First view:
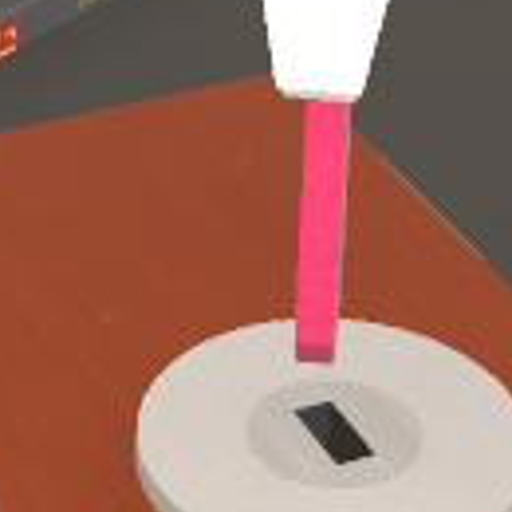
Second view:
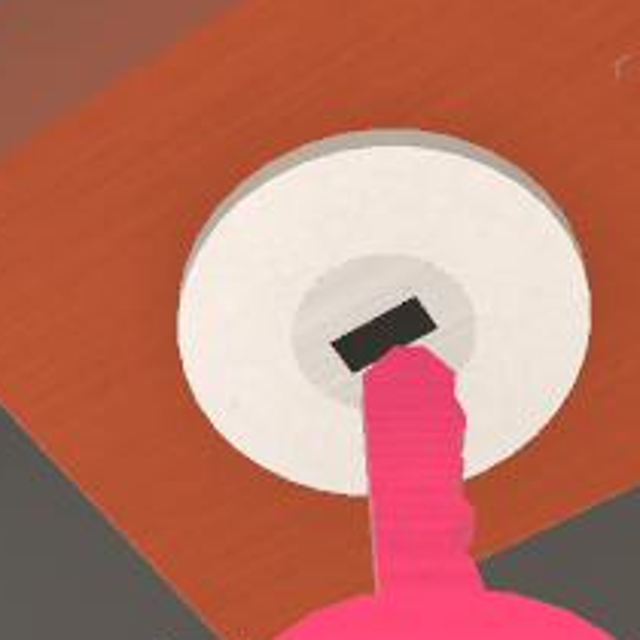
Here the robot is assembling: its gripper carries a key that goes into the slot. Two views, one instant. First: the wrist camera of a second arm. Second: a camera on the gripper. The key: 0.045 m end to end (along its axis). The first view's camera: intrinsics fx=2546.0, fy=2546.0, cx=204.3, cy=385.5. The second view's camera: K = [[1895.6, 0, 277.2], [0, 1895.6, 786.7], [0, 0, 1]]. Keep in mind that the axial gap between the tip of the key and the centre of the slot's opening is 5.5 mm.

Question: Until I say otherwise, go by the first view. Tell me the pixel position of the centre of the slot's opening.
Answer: (333, 432)
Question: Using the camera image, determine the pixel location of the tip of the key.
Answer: (315, 355)
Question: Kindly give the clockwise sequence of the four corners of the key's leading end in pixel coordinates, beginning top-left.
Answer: (298, 345), (335, 349), (333, 364), (295, 361)
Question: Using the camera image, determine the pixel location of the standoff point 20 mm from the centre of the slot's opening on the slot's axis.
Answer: (353, 186)
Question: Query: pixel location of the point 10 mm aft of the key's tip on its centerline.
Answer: (323, 230)
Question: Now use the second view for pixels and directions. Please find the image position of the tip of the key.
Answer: (408, 362)
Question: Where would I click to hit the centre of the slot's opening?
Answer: (383, 335)
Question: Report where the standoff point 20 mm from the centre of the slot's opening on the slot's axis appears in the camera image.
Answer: (396, 533)
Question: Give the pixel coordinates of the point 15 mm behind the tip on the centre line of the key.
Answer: (424, 513)
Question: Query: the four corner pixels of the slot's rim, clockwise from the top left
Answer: (329, 342), (415, 294), (438, 327), (353, 374)
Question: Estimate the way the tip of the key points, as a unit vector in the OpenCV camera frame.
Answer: [-0.02, -0.73, 0.68]
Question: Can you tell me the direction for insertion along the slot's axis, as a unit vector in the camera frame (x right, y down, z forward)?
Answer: [0.00, -0.74, 0.67]
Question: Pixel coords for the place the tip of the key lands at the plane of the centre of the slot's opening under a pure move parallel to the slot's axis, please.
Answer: (404, 313)
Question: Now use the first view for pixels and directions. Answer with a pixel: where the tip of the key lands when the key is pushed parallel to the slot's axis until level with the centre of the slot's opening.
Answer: (311, 418)
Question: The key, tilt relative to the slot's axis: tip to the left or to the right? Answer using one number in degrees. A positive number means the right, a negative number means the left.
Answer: 0.7
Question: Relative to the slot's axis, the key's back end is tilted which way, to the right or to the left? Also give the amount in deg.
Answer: 0.7° left
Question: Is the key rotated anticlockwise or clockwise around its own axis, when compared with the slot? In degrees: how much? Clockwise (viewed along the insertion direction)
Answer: 33.4° clockwise
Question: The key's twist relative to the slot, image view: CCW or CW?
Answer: CW
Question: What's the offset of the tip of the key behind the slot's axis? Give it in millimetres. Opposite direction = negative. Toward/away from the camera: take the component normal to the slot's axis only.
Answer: 1.4
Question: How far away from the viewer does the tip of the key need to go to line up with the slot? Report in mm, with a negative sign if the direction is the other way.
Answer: -1.4
